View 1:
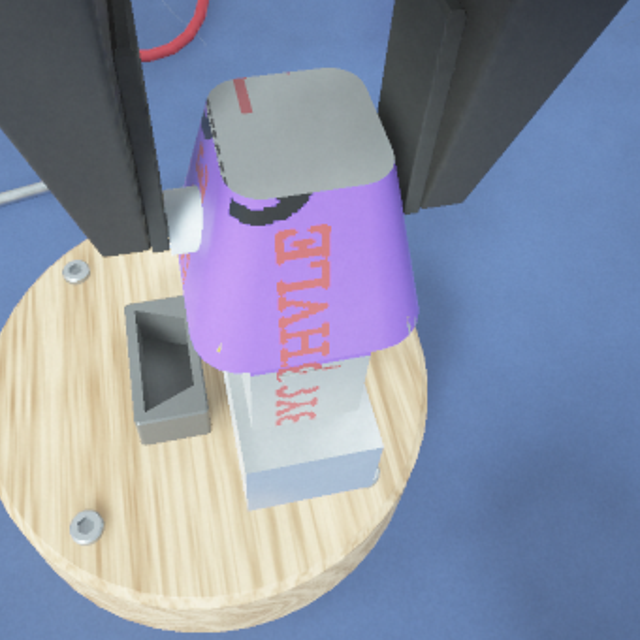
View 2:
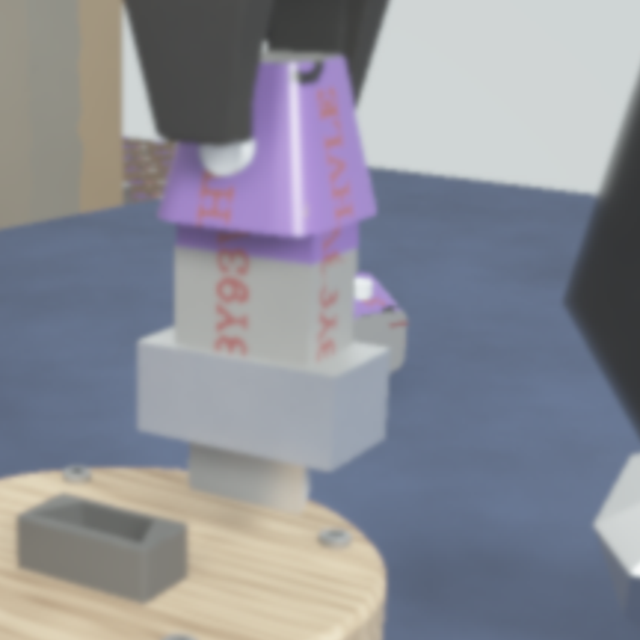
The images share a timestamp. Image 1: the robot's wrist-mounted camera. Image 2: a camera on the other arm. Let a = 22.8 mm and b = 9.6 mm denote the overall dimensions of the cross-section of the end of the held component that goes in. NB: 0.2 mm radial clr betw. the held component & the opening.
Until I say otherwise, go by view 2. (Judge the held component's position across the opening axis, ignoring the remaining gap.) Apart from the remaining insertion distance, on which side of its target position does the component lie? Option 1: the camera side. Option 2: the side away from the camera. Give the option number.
2
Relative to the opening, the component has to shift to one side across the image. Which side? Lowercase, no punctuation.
left
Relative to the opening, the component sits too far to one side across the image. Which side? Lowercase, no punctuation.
right
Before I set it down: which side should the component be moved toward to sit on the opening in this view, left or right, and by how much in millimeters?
Left, 27.2 millimeters
